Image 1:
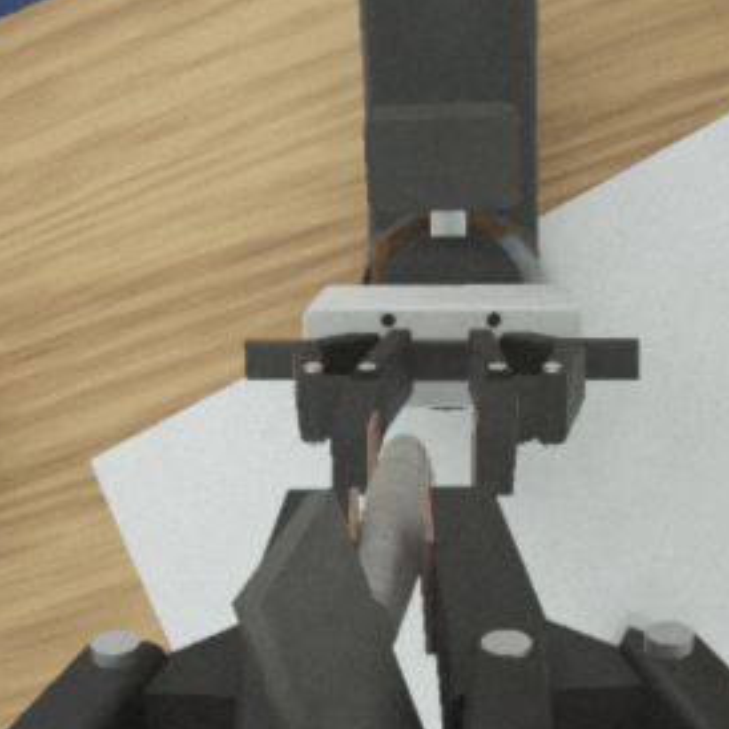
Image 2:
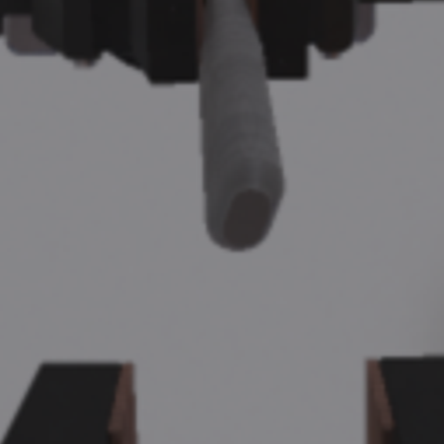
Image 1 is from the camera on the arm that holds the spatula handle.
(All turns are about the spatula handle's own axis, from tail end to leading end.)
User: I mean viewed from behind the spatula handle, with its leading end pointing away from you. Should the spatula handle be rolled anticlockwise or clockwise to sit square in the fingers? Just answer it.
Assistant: clockwise
